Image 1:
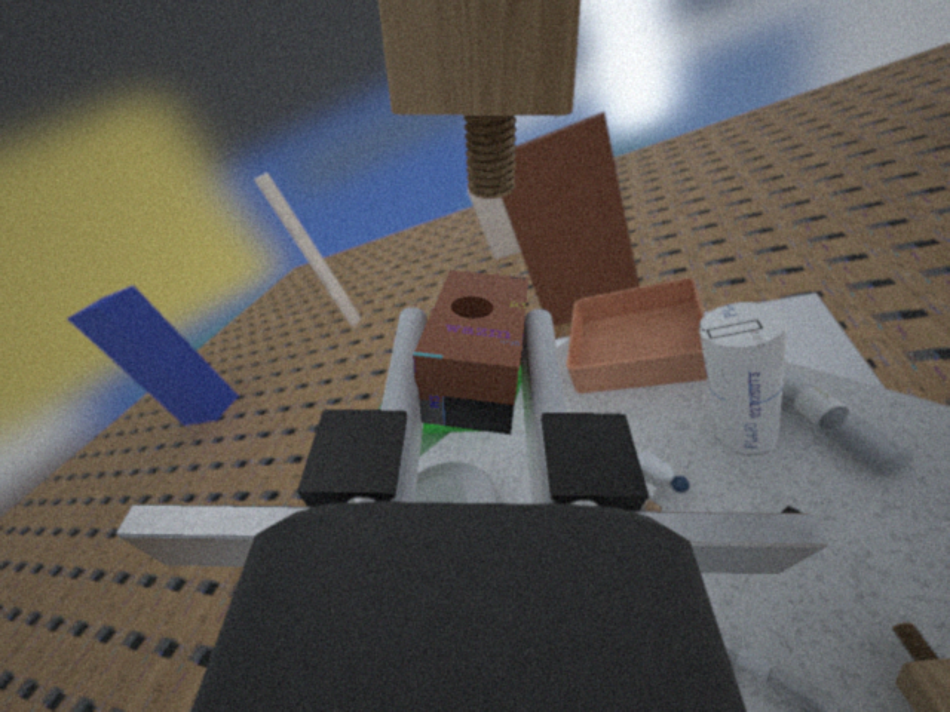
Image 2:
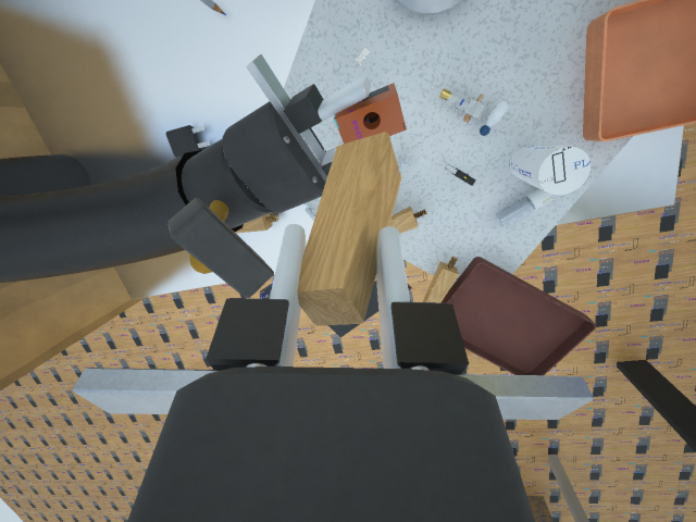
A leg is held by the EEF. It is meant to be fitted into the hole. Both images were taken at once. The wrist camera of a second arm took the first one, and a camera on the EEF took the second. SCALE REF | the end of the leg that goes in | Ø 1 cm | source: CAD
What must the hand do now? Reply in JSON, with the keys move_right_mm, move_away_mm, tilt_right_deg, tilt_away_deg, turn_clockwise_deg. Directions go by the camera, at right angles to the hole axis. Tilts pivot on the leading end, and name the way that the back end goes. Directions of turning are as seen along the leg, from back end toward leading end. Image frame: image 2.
{"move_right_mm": 0.7, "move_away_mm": -3.5, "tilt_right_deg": 11, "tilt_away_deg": 1, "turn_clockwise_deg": 0}
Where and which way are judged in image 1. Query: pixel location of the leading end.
(491, 188)
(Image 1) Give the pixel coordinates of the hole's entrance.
(472, 306)
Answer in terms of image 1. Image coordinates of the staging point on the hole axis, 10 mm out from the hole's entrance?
(473, 271)
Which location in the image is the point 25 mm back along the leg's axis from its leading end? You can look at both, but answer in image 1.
(489, 40)
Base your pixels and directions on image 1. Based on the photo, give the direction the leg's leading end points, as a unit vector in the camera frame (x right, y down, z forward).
[0.04, 0.67, 0.74]
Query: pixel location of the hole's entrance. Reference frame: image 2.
(371, 121)
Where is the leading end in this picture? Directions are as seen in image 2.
(374, 147)
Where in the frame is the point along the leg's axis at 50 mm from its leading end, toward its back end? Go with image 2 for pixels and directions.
(359, 198)
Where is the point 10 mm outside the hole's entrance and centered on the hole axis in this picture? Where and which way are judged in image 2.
(372, 127)
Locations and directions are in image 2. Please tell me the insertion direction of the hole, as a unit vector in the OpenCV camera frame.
[0.00, -0.71, 0.70]
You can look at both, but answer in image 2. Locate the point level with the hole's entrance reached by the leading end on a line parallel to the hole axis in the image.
(371, 126)
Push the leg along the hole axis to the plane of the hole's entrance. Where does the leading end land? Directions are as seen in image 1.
(484, 310)
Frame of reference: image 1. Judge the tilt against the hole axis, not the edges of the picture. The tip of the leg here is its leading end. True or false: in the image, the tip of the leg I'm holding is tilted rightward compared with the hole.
True
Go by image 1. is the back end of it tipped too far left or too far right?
left
